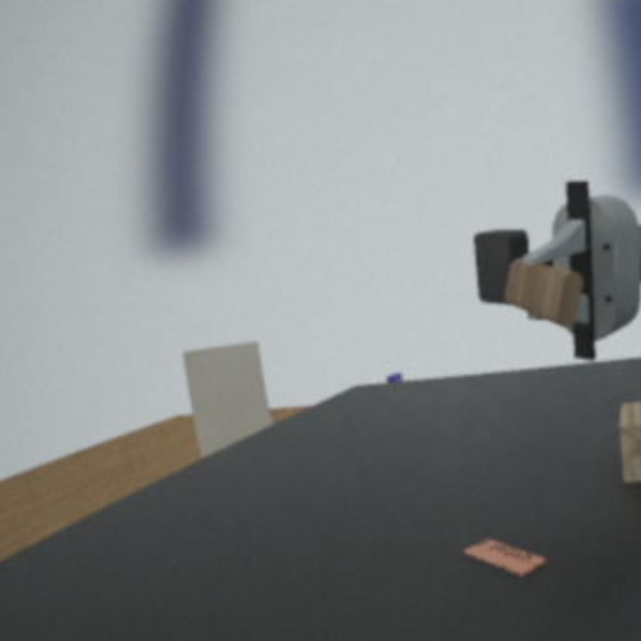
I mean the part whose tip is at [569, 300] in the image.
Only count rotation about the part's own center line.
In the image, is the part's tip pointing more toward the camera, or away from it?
Toward
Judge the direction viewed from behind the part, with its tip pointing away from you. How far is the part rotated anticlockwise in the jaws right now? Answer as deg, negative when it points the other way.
17
